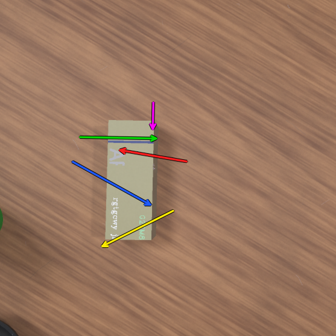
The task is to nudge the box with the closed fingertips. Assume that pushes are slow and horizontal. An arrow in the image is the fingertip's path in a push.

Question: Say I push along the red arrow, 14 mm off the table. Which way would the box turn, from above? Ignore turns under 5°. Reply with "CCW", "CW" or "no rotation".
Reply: CCW
